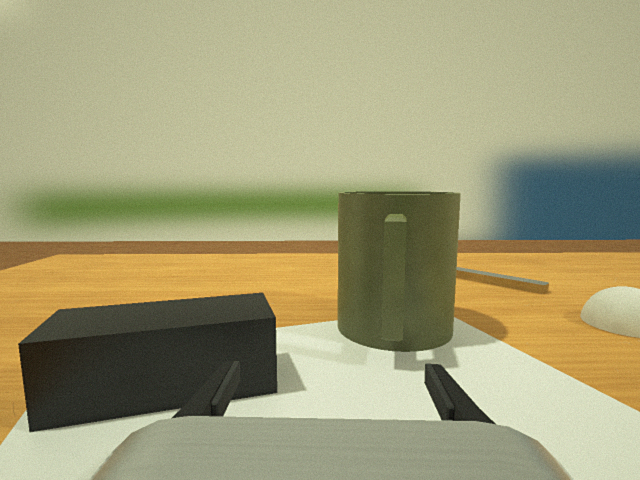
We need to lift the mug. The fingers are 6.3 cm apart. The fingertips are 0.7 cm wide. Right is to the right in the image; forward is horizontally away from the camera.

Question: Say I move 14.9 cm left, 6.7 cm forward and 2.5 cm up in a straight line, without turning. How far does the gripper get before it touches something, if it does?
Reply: All the way
